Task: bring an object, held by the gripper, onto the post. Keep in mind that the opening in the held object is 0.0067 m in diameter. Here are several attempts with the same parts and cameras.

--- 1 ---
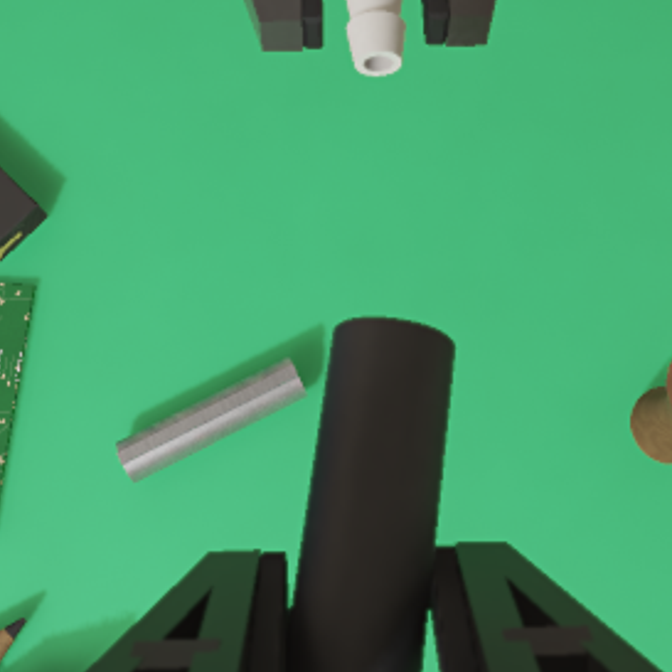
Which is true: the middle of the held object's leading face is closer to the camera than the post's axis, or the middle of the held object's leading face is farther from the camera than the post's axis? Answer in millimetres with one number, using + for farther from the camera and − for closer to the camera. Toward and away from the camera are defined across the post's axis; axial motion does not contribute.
-1.6

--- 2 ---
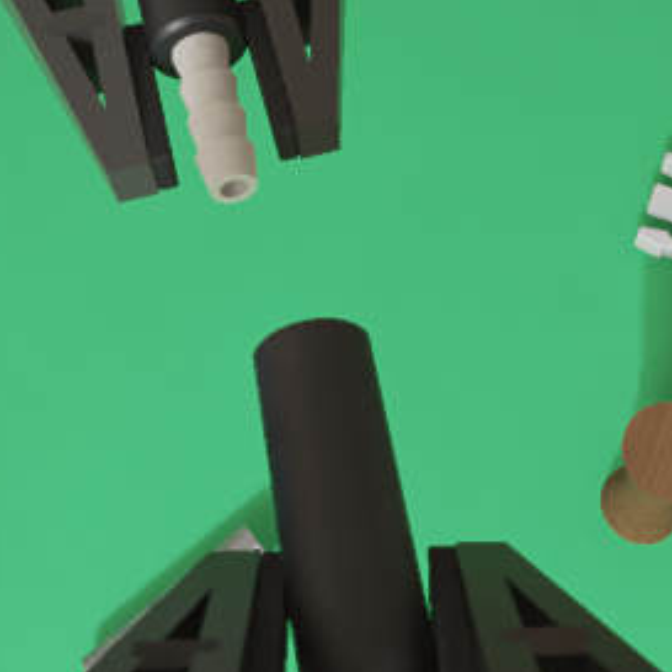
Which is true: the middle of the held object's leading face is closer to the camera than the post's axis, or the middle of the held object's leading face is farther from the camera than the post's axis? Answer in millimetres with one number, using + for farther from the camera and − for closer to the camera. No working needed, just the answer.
1.6
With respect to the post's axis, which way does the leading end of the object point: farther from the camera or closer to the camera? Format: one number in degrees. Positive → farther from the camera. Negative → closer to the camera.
4

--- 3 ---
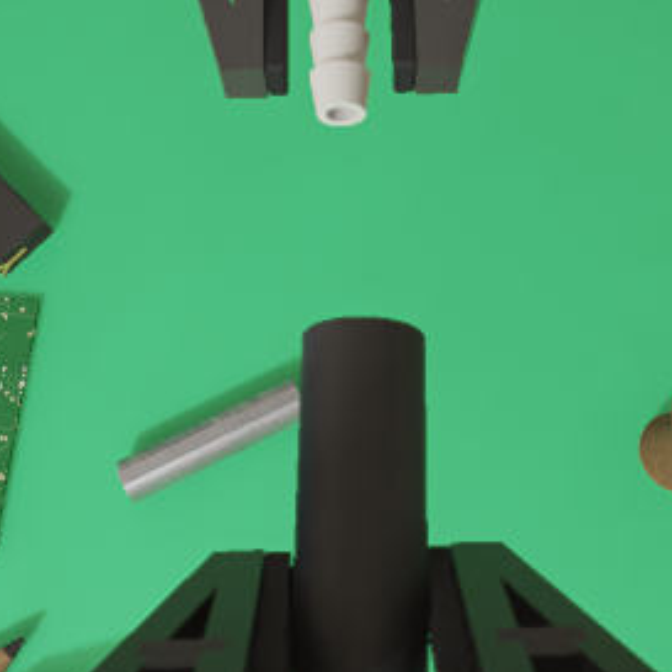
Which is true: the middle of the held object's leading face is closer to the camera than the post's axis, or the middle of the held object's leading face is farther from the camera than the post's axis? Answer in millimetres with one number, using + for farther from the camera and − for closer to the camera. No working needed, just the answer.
-0.5
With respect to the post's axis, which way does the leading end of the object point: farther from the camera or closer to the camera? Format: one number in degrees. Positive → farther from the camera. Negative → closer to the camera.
0

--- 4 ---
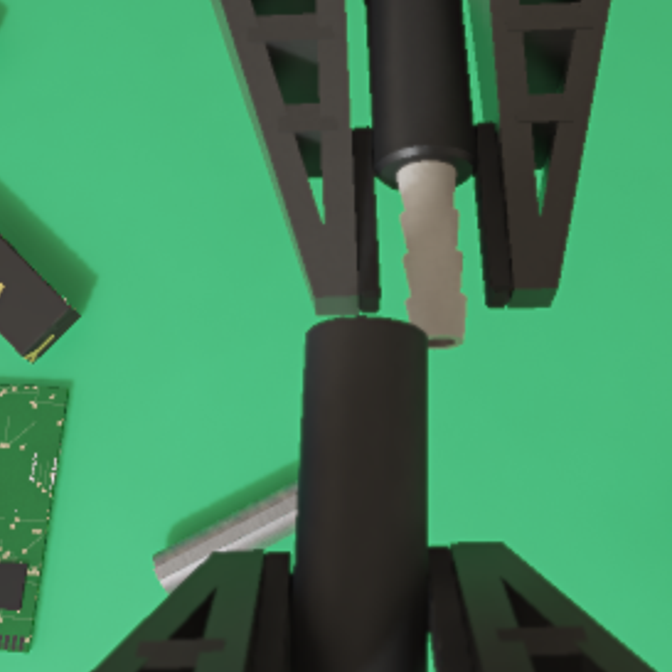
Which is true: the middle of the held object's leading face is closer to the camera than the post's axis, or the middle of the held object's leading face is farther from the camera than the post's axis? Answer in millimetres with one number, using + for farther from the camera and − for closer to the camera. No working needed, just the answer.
-9.8
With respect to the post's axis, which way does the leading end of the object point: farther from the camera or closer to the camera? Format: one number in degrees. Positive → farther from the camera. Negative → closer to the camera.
1

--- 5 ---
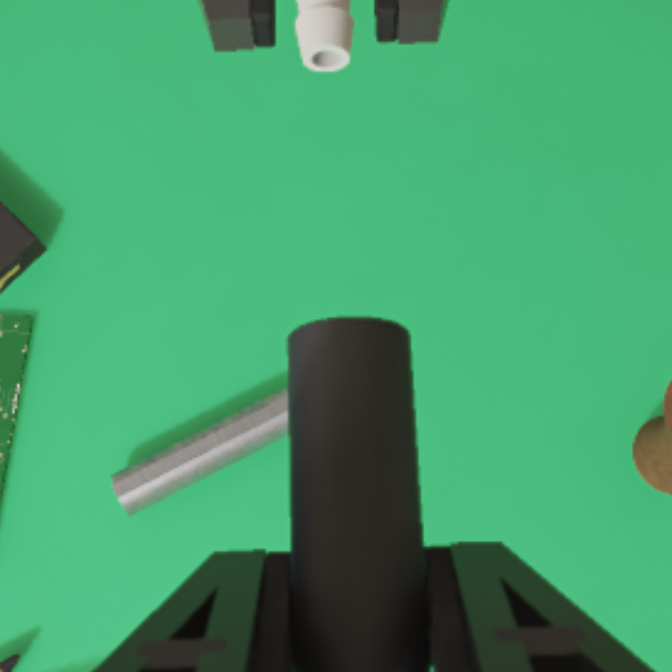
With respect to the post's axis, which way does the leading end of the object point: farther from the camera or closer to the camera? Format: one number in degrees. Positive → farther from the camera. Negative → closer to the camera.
-2

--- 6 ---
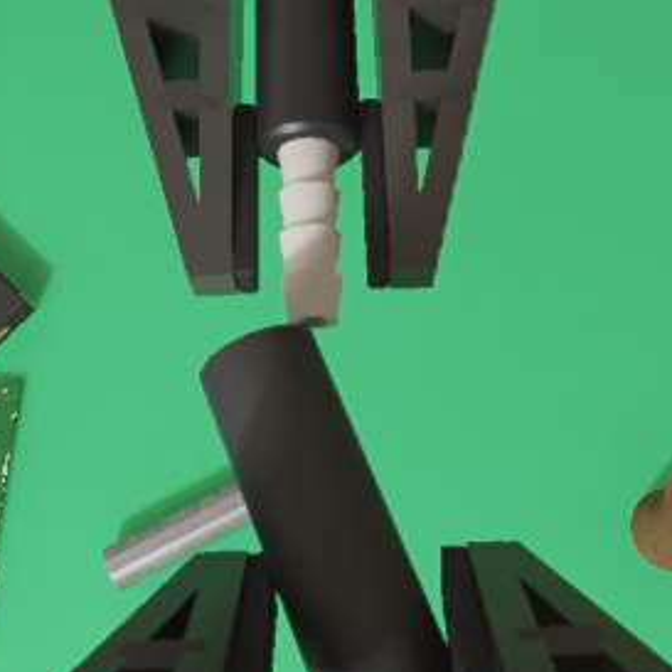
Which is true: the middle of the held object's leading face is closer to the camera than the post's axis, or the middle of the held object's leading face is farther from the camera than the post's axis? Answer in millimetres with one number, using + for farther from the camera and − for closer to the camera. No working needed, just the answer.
-4.2
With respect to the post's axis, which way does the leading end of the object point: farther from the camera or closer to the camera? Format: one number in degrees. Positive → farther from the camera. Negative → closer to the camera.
6

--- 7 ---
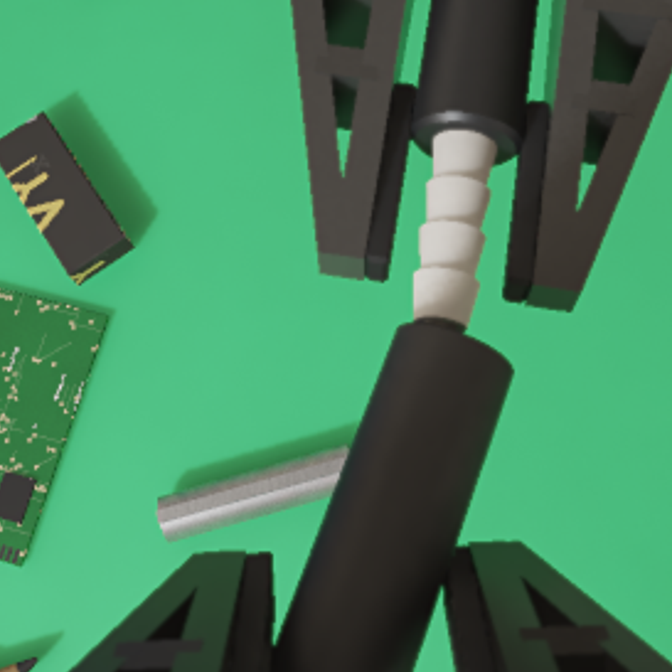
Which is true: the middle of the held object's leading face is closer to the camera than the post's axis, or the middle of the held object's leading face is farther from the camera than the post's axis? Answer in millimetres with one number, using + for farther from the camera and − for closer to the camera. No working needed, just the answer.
-0.3
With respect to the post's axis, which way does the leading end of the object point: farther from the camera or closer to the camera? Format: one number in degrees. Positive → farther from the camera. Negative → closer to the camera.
0

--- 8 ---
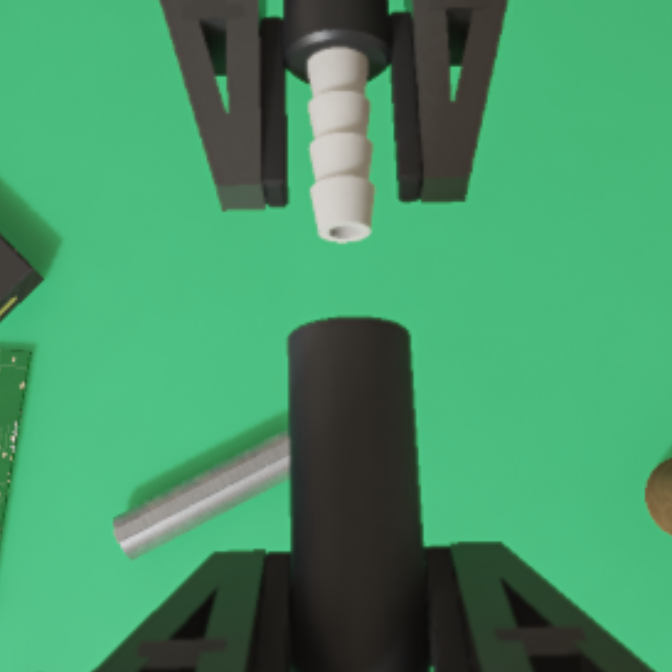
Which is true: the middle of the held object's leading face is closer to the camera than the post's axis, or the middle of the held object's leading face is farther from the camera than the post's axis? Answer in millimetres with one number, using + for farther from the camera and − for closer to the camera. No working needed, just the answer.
0.0
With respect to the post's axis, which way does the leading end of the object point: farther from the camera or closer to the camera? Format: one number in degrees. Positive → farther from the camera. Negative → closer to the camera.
0
